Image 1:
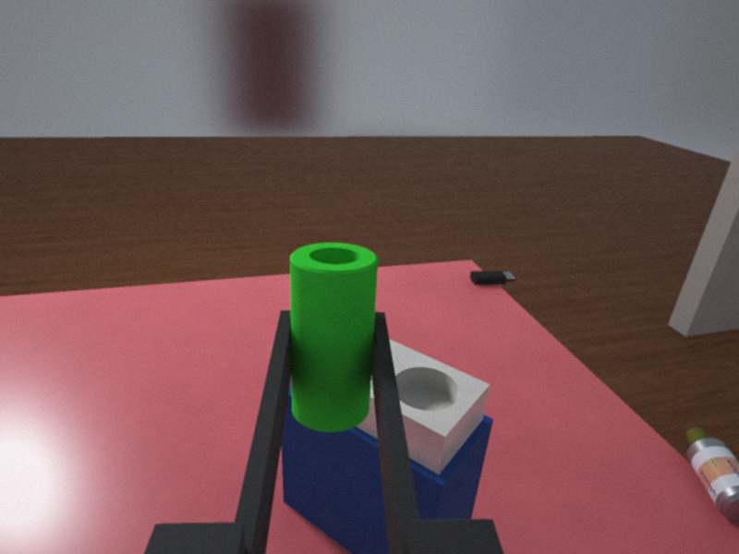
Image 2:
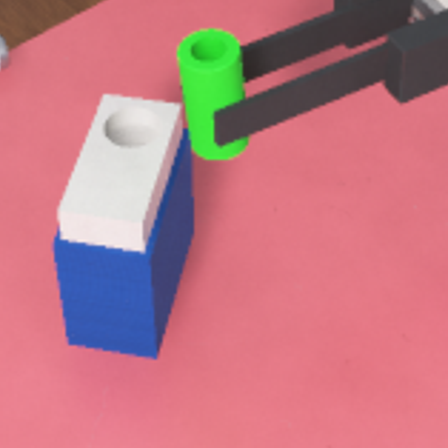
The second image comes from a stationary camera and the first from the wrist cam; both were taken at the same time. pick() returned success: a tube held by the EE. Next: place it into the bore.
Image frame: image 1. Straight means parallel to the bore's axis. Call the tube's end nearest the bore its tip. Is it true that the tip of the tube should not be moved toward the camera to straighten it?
Yes

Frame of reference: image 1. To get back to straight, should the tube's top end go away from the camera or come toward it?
Toward

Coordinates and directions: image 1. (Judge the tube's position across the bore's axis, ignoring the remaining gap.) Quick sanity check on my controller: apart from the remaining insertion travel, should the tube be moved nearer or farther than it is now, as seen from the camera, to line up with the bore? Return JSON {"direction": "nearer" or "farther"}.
{"direction": "farther"}

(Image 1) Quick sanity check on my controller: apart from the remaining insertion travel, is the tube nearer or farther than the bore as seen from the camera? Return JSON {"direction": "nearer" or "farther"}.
{"direction": "nearer"}
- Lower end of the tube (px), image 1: (330, 406)
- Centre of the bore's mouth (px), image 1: (425, 387)
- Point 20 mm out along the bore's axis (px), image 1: (431, 344)
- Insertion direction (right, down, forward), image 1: [-0.06, 0.89, 0.46]
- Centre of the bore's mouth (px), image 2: (132, 127)
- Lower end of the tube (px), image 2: (220, 138)
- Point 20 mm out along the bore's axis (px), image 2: (129, 94)
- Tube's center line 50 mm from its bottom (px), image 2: (209, 53)
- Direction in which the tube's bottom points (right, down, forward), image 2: [0.11, 0.67, 0.73]
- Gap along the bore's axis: 12.4 mm
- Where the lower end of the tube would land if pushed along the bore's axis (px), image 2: (220, 158)
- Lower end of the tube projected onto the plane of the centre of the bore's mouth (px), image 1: (330, 434)

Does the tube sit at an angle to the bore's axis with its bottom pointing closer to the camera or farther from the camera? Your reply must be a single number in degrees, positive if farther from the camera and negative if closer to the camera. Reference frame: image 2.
+2

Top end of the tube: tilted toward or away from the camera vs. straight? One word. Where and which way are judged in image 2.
toward

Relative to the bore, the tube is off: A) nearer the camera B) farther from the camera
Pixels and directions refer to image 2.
A

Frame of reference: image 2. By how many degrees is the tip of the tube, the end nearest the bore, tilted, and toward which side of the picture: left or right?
5° to the right

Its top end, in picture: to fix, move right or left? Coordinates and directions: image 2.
right
